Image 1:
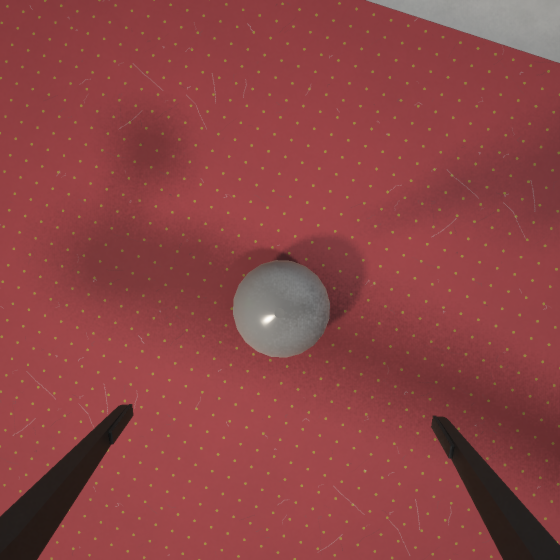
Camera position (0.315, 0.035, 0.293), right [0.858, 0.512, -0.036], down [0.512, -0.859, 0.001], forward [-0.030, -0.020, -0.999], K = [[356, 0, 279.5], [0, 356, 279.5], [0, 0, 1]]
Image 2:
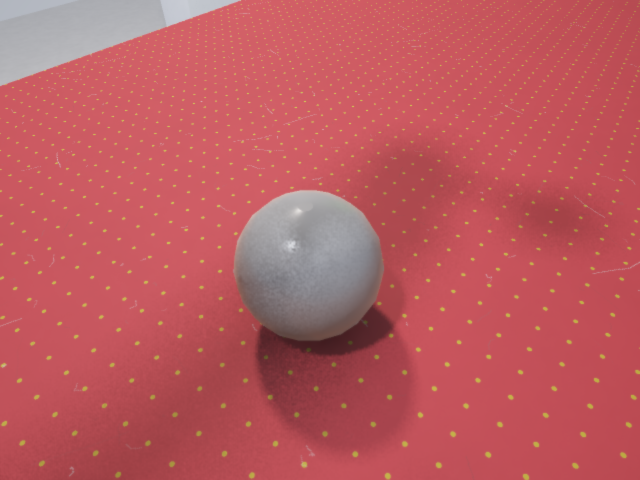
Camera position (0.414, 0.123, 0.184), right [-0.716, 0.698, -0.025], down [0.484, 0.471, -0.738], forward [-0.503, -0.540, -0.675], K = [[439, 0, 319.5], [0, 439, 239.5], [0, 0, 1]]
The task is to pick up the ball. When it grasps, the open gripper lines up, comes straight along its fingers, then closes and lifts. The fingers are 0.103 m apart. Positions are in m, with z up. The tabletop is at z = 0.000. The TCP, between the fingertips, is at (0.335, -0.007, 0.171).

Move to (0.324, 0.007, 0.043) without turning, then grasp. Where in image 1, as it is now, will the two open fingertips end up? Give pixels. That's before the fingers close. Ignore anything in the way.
(210, 318) and (357, 323)

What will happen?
It's held firmly, and lifts cleanly.
